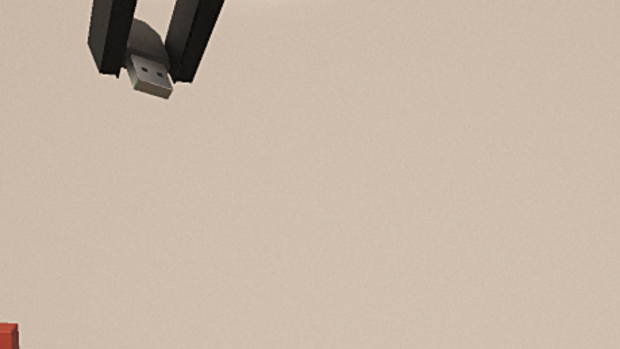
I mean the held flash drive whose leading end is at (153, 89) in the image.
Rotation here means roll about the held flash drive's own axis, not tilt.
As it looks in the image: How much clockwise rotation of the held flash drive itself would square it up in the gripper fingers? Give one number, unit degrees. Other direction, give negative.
-11

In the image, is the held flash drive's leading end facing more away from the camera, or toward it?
toward

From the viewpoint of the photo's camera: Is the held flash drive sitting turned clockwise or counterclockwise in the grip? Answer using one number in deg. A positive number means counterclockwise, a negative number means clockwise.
-11
